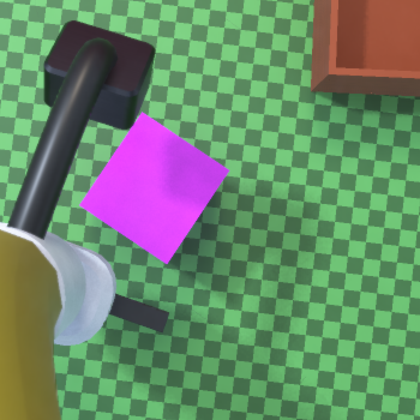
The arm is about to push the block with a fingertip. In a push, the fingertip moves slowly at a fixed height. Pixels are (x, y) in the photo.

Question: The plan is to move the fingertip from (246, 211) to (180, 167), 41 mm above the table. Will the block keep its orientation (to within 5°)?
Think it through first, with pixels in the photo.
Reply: In the photo, it goes mostly left.
The center of mass is at (154, 192).
The push's line passes above the center of mass.
Pushing left, above the center of mass, turns it counterclockwise.
Answer: No.
